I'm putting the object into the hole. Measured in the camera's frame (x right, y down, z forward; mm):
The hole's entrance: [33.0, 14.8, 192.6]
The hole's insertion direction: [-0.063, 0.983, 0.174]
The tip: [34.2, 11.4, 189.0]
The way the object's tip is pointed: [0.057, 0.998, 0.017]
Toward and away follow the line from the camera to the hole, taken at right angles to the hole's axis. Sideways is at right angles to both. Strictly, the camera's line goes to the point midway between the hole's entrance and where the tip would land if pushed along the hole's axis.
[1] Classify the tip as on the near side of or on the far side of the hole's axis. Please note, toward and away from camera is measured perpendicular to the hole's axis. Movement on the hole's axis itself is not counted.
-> Near side
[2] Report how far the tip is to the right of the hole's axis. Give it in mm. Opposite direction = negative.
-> 1.5
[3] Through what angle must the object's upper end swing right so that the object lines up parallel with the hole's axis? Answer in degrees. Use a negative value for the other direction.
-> 8
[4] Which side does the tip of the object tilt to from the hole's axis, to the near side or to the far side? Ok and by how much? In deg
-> 8 deg to the near side
